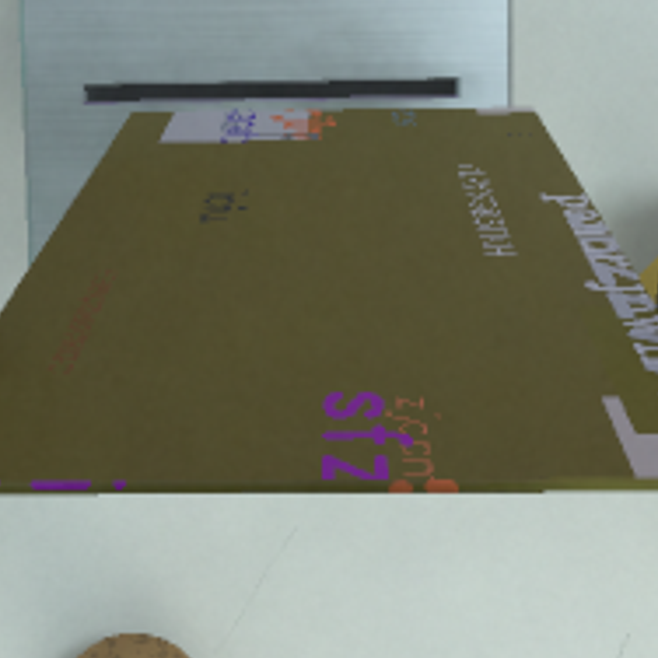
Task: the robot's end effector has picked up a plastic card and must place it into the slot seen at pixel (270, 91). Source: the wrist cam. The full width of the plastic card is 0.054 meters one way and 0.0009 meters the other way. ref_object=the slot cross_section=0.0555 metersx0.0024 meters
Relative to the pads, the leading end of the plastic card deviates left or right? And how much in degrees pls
right, 1°
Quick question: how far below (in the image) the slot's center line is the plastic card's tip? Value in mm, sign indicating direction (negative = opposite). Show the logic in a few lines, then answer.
Leading end at (331, 112), slot at (270, 91)
Gap along the axis ≈ 16.4 mm
Pushed straight in, it lands at (330, 82)
Its miss has a component of 8.5 px up in the image
Scale that way ≈ 6.61 px/mm
Offset = 8.5 / 6.61 = 1.3 mm
Answer: -1.3
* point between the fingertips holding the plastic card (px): (324, 307)
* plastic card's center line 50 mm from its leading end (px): (327, 258)
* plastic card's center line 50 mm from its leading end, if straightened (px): (337, 258)
